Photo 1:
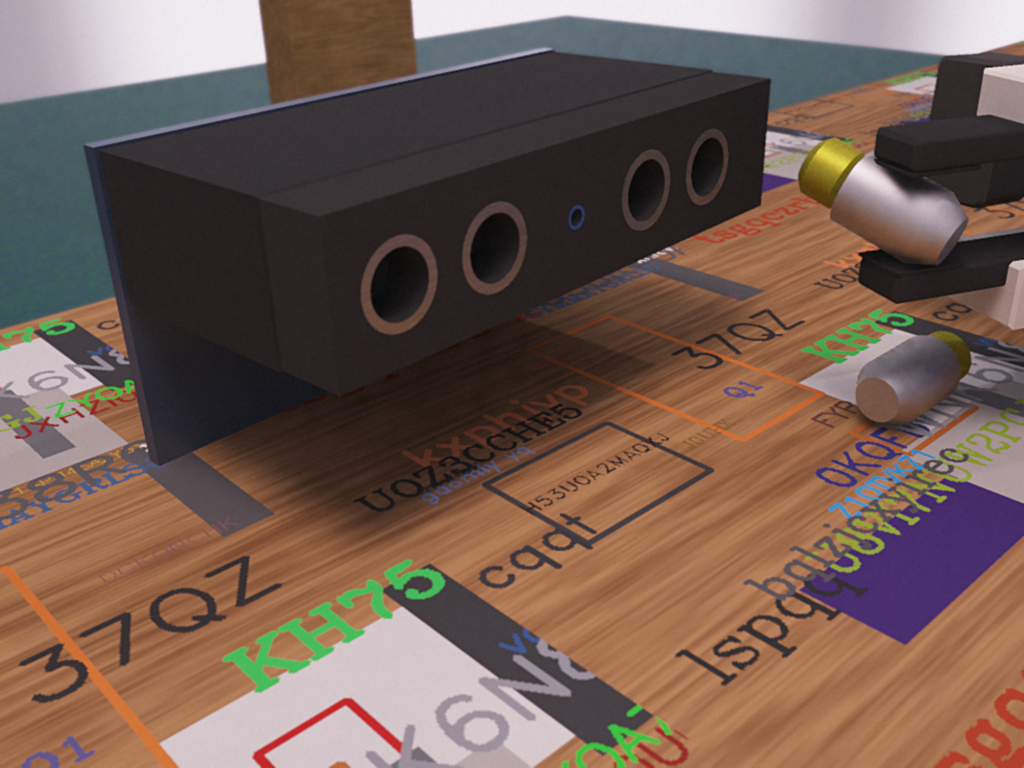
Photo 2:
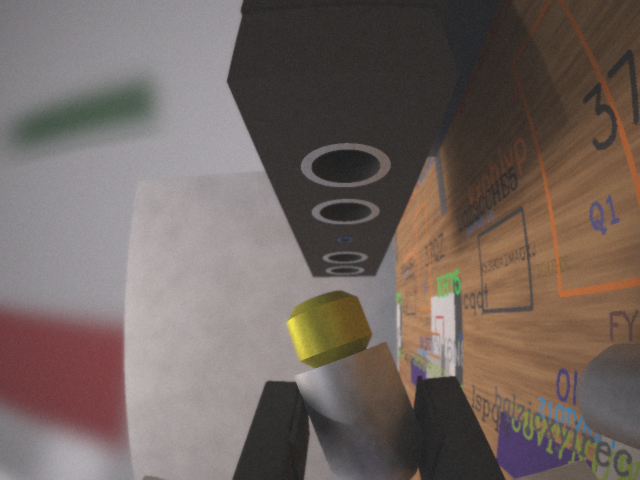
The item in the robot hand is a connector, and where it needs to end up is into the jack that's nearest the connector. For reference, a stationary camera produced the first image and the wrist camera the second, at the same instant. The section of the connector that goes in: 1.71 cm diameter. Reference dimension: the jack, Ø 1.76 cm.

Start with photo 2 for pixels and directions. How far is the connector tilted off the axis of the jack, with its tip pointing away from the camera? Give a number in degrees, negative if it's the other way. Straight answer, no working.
3
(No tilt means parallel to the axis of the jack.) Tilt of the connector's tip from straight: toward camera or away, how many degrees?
Away, 3°
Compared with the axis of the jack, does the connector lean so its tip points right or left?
Left
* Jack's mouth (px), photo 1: (707, 167)
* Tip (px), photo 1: (810, 161)
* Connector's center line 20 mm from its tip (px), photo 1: (873, 196)
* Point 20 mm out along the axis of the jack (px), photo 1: (766, 178)
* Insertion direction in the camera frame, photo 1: [-0.74, -0.28, 0.61]
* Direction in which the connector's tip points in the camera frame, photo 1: [-0.72, -0.56, 0.40]
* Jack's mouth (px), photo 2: (345, 167)
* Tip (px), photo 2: (318, 300)
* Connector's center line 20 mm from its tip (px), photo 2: (350, 384)
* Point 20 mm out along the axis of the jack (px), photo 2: (348, 243)
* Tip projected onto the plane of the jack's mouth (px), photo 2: (318, 168)
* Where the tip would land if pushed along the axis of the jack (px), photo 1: (708, 144)
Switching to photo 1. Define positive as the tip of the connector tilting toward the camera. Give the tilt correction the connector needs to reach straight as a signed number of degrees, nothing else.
-8
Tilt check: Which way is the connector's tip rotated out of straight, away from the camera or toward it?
The tip is rotated 8° toward the camera.
